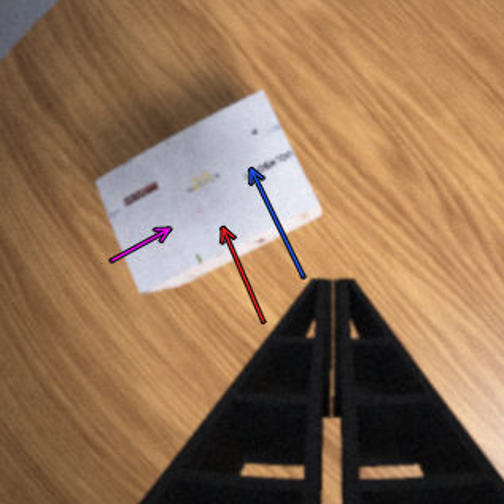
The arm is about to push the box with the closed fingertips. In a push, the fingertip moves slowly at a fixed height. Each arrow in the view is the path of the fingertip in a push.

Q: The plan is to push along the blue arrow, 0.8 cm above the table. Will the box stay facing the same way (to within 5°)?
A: No.
